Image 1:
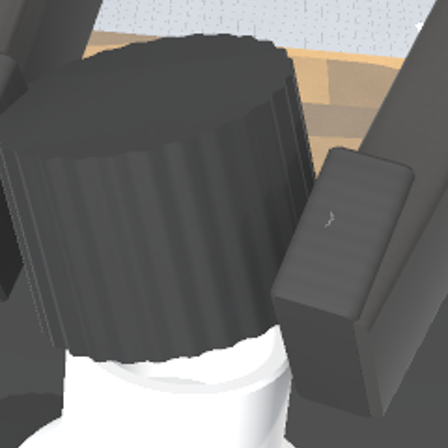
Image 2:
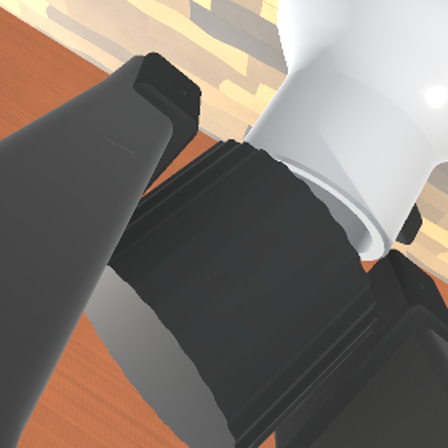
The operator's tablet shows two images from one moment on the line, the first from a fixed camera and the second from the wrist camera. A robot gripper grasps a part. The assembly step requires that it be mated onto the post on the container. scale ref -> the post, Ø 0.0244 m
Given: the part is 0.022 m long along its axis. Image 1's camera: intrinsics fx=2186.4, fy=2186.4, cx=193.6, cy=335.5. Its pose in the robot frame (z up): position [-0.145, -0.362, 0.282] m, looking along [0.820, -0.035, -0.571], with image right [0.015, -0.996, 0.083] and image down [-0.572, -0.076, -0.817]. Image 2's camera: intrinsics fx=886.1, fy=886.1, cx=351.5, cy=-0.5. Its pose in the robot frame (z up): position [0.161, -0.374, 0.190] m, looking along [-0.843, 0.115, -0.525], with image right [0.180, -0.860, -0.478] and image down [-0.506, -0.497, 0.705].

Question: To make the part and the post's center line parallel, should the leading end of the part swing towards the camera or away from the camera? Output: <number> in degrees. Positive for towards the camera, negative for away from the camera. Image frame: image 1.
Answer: -7
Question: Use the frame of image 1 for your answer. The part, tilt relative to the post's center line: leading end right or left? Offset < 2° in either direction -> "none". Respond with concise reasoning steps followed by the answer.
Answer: Leading end at (185, 289)
20 mm back along its center line: (144, 115)
If it were straight, that would be at (201, 123)
The difference has a component of 57.8 px left
At about 9.96 px/mm, that's 57.8 / 9.96 = 5.8 mm
Its tail end leans asin(5.8 / 20) = 17° that way, so its leading end points right
Final answer: right
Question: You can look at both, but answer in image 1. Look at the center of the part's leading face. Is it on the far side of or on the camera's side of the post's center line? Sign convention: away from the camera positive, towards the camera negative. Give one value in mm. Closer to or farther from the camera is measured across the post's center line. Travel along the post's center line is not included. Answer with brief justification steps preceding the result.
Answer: Image 1: leading end at (185, 289), post at (182, 329)
Image 2: leading end at (286, 240), post at (306, 209)
Let g be the gap along the axis, d the offset away from image 1's camera, and s the offset to the right in image 1
s ≈ -0.1 mm
In image 1 it looks 4.2 mm out along the axis: 0.82 g + 0.57 d = 4.2
In image 2 it looks 4.8 mm out along the axis: 0.95 g - 0.32 d = 4.8
Solving: g = 5.1 mm, d = 0.1 mm
Final answer: 0.1
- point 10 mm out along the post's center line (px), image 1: (190, 250)
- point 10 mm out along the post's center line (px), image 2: (267, 274)
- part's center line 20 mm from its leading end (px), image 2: (164, 345)
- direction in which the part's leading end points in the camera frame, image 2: [0.68, -0.46, 0.57]
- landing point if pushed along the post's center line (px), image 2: (306, 208)
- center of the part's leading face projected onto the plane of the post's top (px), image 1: (181, 329)
